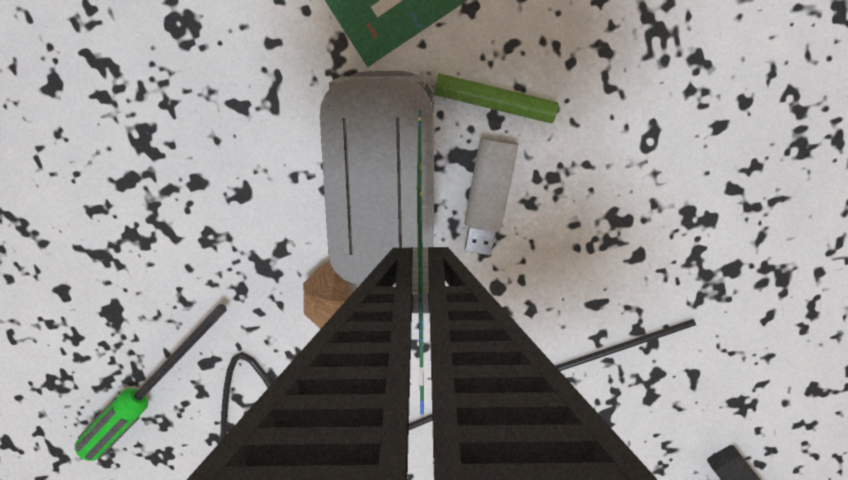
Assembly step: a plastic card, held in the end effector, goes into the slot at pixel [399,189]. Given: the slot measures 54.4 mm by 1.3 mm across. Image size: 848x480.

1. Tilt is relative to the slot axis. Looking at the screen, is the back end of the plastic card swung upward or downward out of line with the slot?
downward
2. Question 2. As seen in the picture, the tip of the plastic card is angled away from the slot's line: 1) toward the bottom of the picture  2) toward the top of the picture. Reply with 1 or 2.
2
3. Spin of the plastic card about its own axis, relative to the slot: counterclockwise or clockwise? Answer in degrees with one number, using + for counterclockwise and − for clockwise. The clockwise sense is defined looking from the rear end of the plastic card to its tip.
0.2
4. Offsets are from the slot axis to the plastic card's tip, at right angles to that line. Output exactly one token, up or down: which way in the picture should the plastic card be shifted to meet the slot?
down
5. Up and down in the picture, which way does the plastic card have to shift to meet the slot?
Down
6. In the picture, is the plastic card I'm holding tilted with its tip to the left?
Yes
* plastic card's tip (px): (420, 188)
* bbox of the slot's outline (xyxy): [396, 120, 402, 252]
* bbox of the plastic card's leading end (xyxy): [418, 113, 422, 256]
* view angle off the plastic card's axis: 17.4°
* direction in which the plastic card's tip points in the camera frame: [0.00, -0.38, 0.93]
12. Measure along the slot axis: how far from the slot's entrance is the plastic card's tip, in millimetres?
Unclear when looking along the axis: probably 18 to 43 mm. A look from the side would help.
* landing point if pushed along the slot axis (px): (422, 173)
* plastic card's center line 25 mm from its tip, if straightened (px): (418, 208)
